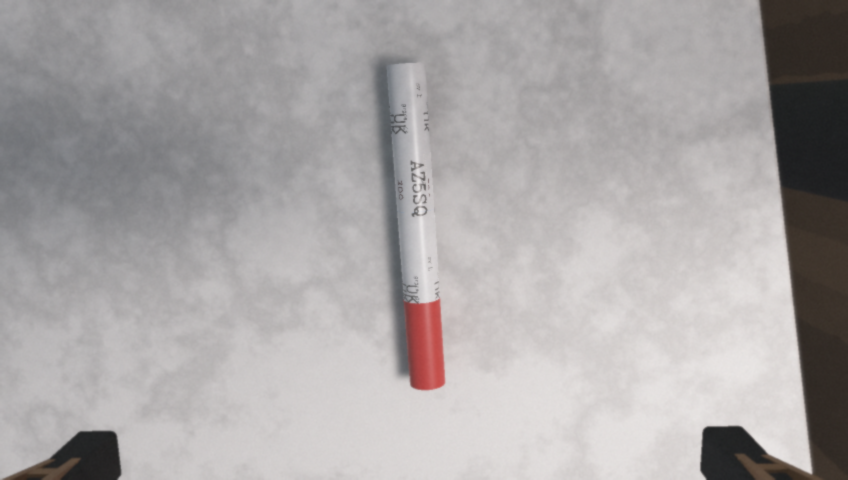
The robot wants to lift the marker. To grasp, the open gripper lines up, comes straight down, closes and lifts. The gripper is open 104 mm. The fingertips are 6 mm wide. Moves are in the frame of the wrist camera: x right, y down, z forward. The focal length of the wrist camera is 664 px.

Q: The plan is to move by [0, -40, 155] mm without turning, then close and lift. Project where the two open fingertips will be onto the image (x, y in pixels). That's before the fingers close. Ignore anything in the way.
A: [291, 235] and [543, 231]

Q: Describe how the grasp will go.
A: The fingers miss it, and close on air.

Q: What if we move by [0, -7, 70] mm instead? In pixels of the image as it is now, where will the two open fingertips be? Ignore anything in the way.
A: [232, 350] and [596, 346]

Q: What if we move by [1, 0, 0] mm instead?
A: [127, 453] and [707, 449]
